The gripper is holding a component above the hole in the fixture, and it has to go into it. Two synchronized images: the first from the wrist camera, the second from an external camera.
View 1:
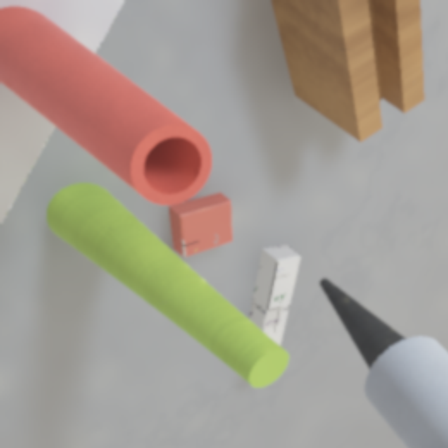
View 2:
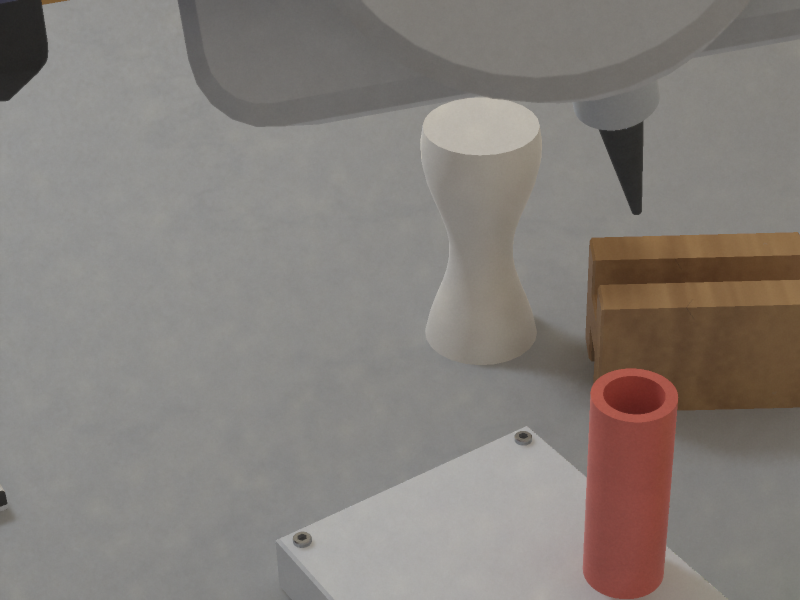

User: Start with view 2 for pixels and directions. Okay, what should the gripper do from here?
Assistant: Tilt the component's tail end 9 degrees right and 15 degrees to the far side, pivoting on its tip. Shift the component 2 mm right. Then guide it straight in.
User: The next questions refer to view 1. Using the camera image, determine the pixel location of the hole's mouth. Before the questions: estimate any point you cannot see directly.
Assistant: (173, 166)
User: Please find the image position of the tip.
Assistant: (324, 282)
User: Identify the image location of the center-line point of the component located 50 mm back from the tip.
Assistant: (444, 417)
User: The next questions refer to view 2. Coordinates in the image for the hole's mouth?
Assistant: (634, 394)
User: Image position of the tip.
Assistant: (636, 211)
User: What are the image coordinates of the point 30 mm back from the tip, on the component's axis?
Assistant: (619, 118)
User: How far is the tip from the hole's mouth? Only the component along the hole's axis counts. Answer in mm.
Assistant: 55 mm
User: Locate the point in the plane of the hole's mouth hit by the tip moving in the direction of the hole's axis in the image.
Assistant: (625, 396)
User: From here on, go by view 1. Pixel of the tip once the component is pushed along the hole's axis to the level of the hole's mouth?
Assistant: (167, 160)
